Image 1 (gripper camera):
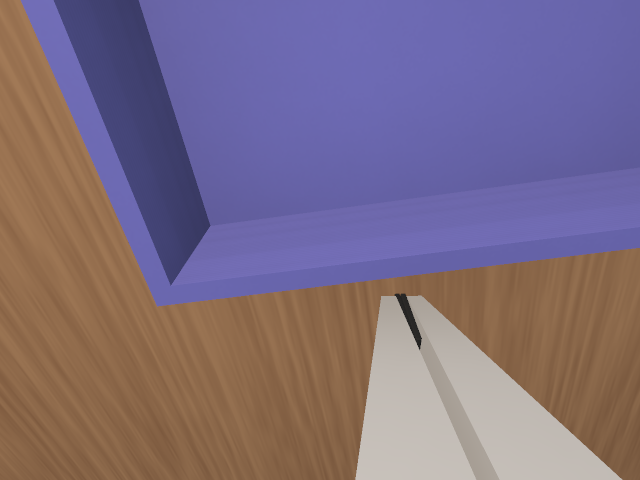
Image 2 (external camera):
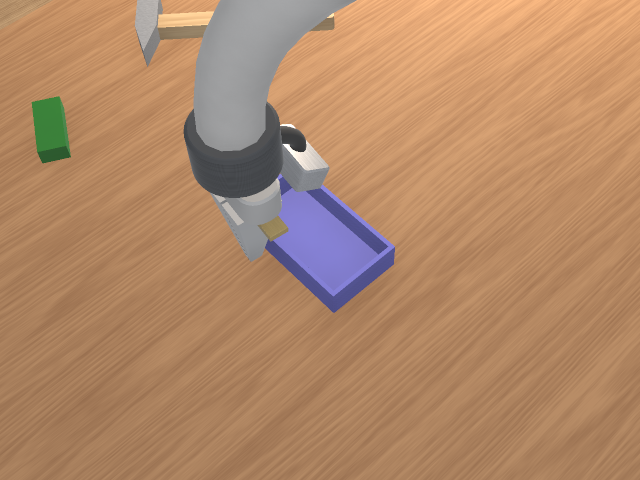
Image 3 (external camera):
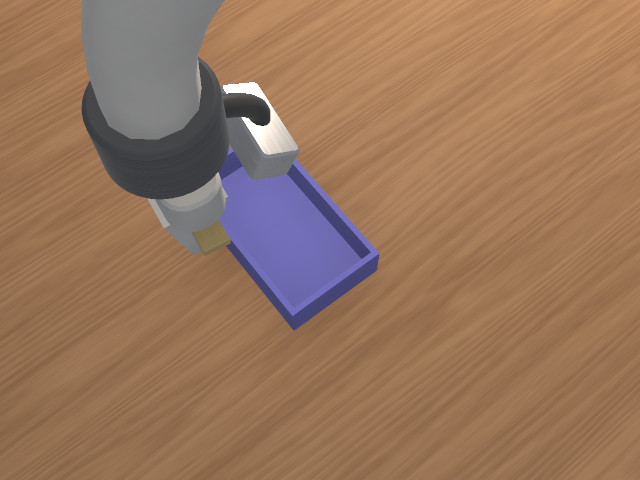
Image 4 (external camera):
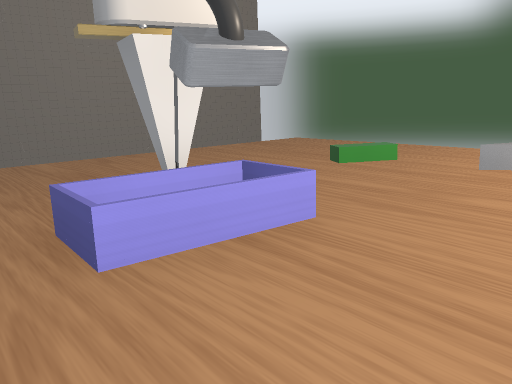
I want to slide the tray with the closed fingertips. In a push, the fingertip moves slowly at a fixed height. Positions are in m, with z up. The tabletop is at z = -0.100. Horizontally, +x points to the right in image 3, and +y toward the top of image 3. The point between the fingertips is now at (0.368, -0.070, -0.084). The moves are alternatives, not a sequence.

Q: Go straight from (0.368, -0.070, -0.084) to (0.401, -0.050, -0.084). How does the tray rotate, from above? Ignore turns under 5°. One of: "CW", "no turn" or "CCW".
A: CW

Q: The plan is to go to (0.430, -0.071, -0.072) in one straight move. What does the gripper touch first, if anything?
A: The tray

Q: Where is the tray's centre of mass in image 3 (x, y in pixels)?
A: (279, 227)
